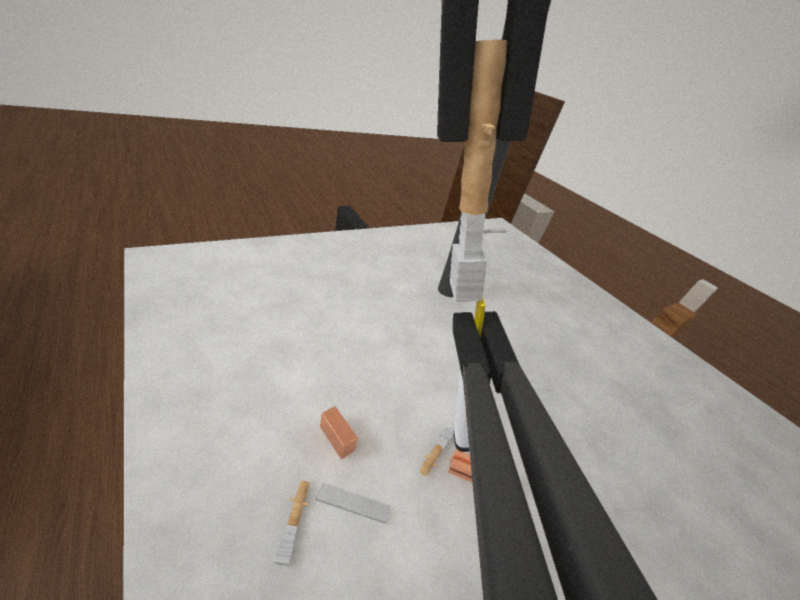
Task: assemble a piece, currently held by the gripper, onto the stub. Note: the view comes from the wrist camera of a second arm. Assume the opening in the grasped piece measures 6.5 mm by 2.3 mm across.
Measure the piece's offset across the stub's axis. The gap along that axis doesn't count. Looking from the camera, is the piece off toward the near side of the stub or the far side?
Far side
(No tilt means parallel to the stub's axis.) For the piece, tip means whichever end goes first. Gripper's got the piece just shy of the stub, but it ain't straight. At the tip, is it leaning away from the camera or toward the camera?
Toward
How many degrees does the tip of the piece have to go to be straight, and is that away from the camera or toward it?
6°, away from the camera
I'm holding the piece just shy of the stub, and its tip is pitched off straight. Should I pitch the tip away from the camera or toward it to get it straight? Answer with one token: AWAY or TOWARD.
AWAY
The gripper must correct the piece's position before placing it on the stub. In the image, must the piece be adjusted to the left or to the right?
To the right
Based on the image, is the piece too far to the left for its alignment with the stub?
Yes
